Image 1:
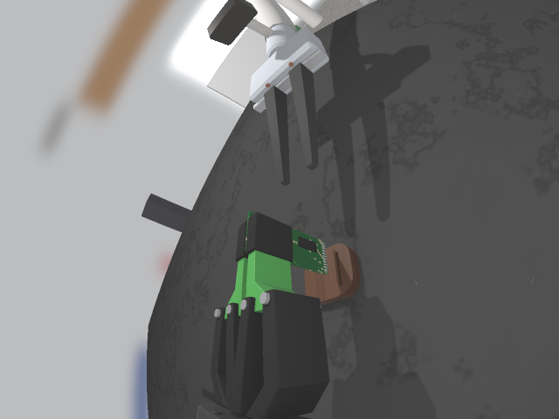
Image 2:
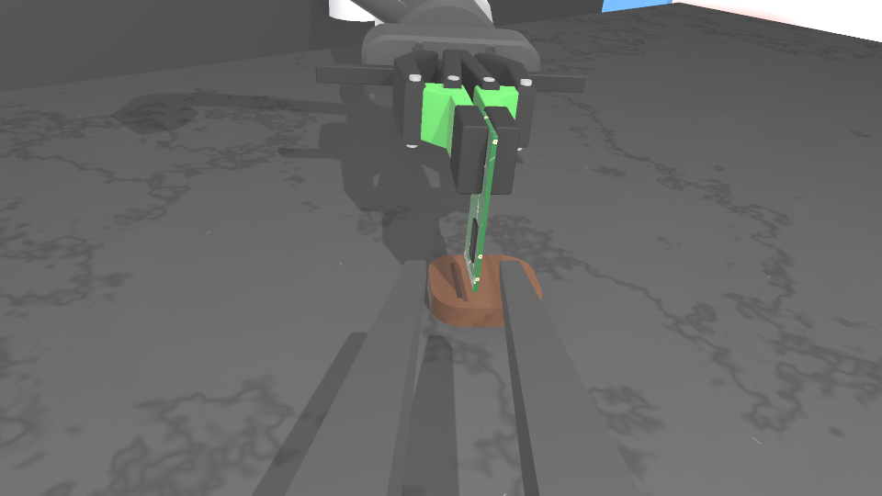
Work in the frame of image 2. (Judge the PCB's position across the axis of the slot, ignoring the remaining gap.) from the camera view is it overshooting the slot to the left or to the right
to the right
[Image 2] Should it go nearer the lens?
No
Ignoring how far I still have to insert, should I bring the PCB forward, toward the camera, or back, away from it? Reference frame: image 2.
I should bring it back.
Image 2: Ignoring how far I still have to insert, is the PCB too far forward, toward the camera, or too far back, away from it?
It's too far forward.
